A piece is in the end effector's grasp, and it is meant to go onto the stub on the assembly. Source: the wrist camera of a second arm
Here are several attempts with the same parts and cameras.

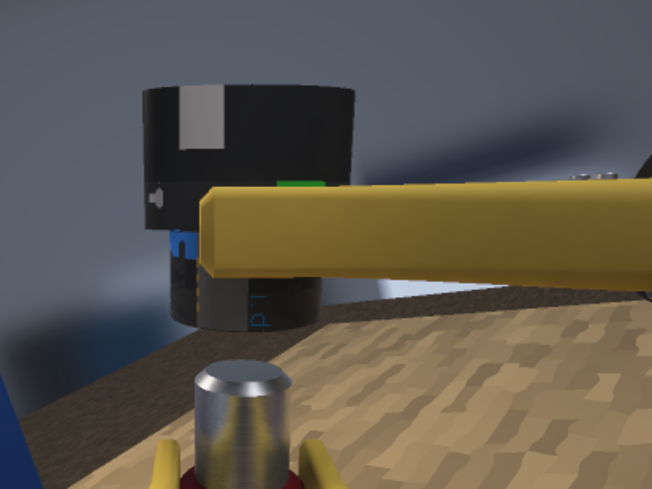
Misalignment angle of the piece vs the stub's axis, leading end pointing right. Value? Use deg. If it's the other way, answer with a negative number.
0
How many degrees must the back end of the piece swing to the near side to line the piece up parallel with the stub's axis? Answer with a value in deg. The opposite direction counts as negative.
0
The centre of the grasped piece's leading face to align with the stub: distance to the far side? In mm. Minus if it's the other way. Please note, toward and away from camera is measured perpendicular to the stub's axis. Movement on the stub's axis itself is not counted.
0.0
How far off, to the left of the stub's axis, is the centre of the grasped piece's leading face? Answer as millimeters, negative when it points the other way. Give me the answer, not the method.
0.0
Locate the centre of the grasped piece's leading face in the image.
(244, 315)
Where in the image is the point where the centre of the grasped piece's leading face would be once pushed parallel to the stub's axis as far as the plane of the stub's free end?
(243, 370)

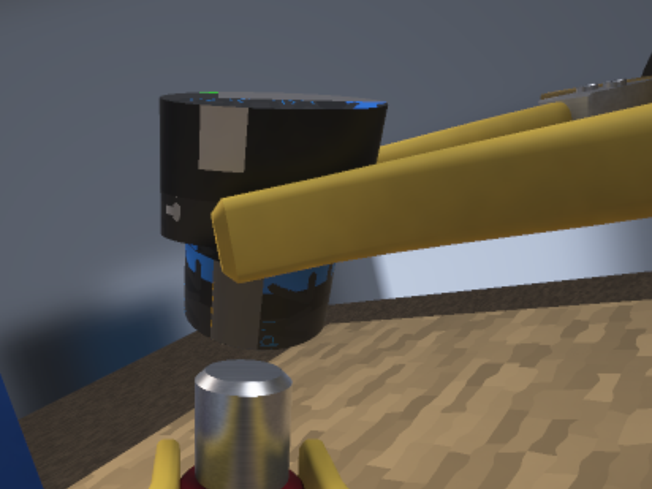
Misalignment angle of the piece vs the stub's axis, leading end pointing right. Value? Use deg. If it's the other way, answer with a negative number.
-3
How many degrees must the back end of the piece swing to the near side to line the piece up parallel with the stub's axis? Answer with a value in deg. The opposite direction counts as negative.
-20
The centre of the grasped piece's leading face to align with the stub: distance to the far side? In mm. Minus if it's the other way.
-6.0
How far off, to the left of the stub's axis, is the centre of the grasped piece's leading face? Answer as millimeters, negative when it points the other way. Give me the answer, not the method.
-1.8
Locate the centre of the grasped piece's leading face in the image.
(254, 311)
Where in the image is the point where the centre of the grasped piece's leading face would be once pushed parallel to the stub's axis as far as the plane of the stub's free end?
(253, 361)

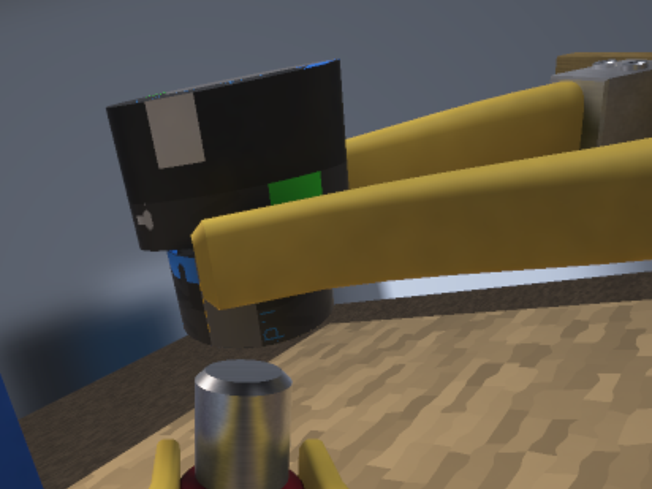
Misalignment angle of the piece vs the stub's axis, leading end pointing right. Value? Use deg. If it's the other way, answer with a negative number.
9
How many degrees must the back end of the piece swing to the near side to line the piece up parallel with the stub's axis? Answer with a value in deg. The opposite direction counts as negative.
-15
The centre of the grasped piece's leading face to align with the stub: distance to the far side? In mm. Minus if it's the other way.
1.2
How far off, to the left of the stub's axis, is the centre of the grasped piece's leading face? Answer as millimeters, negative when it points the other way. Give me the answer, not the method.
-2.2
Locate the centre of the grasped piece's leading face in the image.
(256, 311)
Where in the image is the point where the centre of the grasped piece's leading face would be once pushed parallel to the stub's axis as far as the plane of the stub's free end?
(255, 372)

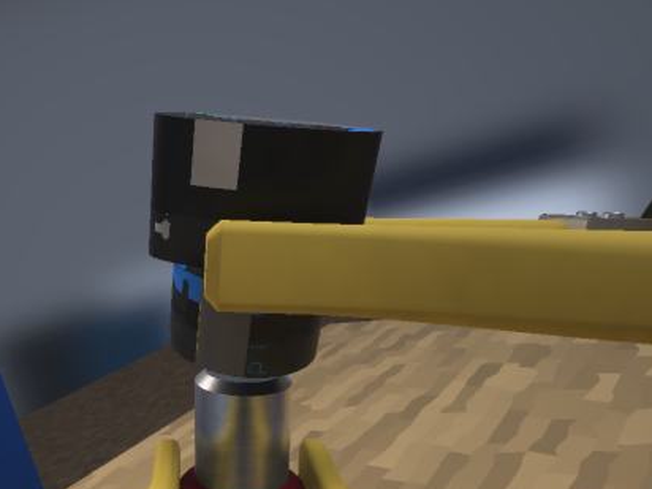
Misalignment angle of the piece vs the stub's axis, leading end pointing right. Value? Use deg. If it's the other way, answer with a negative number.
-5
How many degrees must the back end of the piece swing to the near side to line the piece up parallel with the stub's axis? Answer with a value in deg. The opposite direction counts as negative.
-12
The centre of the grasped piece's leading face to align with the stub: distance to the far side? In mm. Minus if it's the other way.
0.1
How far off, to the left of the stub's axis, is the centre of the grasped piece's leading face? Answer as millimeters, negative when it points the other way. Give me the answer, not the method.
0.3
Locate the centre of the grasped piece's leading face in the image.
(242, 341)
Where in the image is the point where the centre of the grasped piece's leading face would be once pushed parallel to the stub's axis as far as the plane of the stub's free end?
(241, 370)

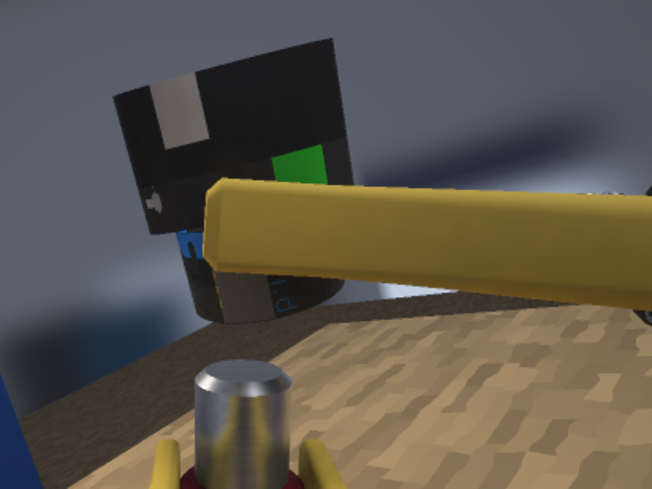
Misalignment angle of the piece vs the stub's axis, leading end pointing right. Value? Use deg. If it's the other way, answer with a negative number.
13
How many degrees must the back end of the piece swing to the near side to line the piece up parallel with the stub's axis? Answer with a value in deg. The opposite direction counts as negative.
-9
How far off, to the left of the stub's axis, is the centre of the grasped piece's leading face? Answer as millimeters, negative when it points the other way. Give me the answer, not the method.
-4.3
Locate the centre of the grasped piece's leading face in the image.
(268, 294)
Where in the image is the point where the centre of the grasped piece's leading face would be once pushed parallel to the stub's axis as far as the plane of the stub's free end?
(266, 370)

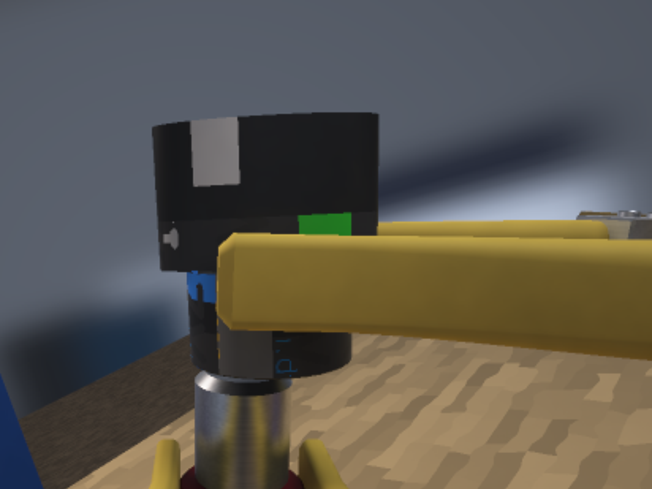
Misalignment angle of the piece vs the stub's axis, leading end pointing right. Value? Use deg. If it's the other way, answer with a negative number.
3
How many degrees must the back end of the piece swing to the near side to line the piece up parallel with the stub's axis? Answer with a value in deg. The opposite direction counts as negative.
1
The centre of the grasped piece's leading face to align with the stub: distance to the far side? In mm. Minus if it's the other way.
7.7
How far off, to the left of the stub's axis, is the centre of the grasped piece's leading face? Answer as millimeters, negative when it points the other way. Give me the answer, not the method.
-4.7
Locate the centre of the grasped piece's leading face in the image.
(269, 357)
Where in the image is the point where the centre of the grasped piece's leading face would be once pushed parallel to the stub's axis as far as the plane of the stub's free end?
(269, 383)

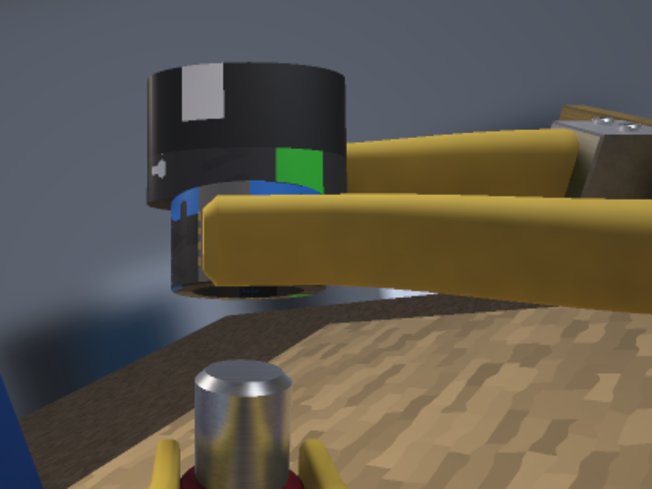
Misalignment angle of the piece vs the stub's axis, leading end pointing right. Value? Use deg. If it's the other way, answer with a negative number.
1
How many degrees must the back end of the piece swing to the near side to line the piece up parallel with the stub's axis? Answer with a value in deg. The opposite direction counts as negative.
16
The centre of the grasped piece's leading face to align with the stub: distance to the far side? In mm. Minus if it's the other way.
2.4
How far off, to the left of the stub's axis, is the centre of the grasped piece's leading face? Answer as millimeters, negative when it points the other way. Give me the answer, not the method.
-0.5
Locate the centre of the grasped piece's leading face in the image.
(247, 291)
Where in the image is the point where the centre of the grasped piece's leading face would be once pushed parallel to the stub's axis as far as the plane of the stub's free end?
(245, 374)

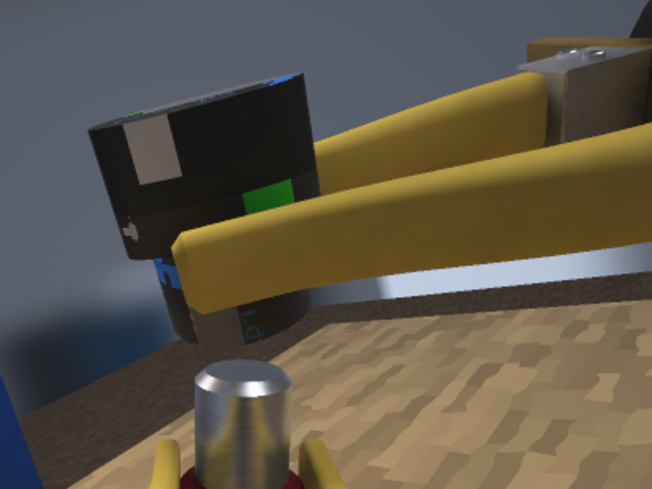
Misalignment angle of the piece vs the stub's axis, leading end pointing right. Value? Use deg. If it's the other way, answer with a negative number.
12
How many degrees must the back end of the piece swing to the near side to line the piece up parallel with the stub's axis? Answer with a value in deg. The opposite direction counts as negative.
-17
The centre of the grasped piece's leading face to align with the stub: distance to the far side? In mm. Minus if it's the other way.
-5.3
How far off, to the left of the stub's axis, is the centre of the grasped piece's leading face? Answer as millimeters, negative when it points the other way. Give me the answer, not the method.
0.6
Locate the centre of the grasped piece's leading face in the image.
(241, 309)
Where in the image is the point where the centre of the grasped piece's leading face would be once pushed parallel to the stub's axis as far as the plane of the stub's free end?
(240, 362)
